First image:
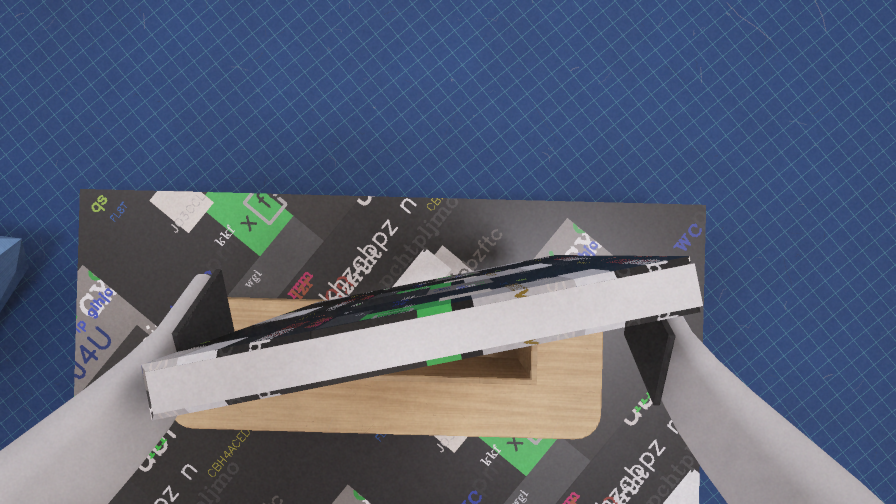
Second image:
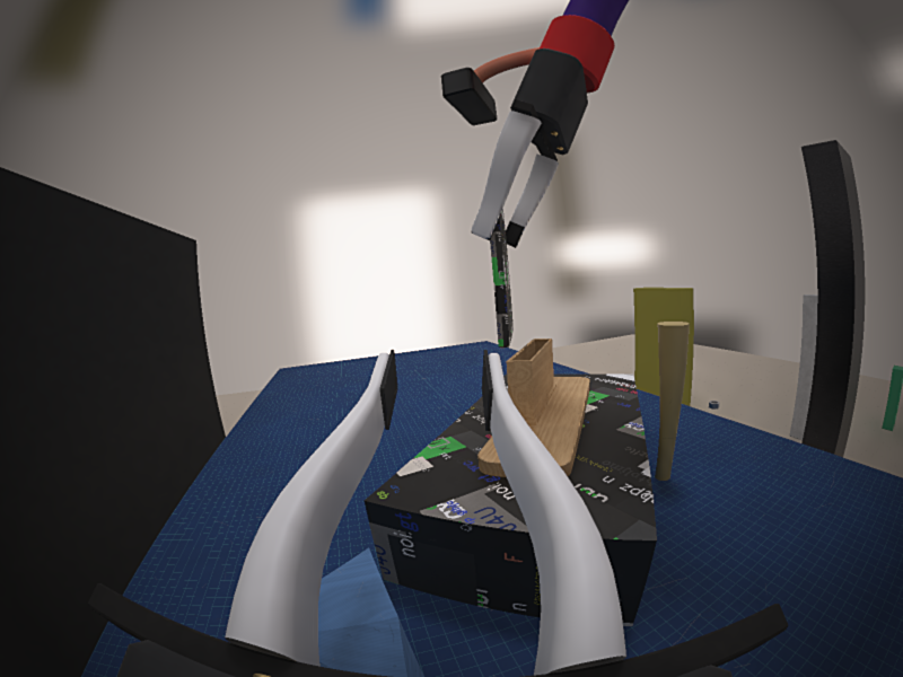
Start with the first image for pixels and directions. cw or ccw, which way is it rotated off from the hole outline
ccw
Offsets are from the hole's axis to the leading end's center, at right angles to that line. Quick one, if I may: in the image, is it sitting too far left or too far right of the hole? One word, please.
right
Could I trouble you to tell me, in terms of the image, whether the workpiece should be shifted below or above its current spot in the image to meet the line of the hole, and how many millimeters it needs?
Below, 22 mm
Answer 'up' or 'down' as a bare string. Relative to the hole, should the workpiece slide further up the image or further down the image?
down
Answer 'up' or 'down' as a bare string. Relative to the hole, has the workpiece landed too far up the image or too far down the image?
up
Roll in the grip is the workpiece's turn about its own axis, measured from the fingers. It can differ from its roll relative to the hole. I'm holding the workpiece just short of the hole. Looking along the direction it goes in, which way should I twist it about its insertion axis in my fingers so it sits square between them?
Clockwise
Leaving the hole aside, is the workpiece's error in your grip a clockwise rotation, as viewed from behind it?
No
